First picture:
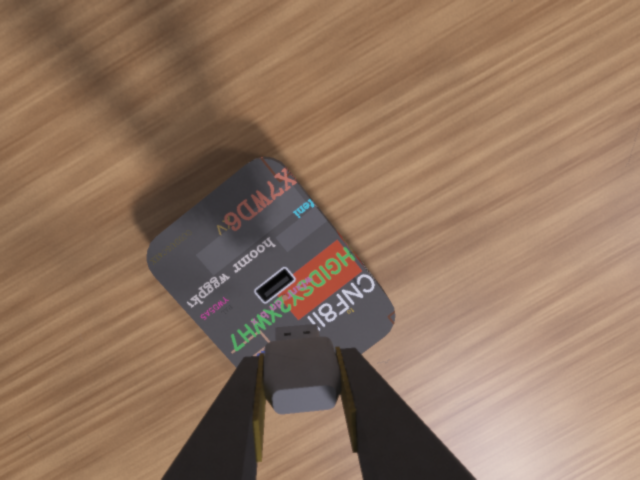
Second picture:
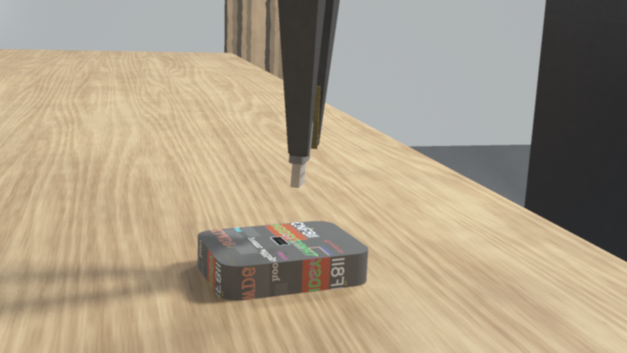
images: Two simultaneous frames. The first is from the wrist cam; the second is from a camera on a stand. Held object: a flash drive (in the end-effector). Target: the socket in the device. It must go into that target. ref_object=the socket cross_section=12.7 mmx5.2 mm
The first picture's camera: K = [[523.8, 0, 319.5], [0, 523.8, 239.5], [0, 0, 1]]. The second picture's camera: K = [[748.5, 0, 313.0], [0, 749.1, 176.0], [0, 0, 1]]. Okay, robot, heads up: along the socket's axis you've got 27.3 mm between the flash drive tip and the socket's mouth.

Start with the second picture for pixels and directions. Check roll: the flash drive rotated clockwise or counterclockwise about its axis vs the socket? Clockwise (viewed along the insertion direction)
clockwise
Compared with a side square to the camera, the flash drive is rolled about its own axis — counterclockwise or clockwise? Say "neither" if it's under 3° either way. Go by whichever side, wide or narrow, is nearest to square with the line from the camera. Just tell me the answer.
clockwise
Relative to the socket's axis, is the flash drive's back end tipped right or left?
right
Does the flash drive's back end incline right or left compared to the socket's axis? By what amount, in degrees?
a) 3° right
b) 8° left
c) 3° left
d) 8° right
a
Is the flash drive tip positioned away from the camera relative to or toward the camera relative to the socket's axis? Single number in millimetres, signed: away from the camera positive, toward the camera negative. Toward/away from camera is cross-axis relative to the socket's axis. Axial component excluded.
+5
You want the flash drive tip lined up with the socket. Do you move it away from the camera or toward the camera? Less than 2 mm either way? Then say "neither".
toward
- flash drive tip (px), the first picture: (296, 332)
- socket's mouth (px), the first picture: (274, 285)
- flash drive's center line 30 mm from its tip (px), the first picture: (303, 386)
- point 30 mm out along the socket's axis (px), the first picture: (272, 315)
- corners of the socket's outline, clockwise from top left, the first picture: (254, 291), (284, 267), (294, 279), (264, 302)
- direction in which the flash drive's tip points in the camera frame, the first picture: [-0.09, -0.24, 0.97]
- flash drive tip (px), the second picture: (297, 185)
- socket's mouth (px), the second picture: (279, 240)
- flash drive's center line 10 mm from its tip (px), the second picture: (298, 165)
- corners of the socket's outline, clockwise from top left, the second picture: (270, 237), (280, 236), (289, 244), (279, 245)
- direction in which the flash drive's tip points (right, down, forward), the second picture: [-0.09, 0.97, 0.21]
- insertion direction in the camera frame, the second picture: [-0.04, 0.97, 0.23]
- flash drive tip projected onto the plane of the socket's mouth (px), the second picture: (295, 238)
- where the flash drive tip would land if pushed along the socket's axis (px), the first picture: (295, 302)
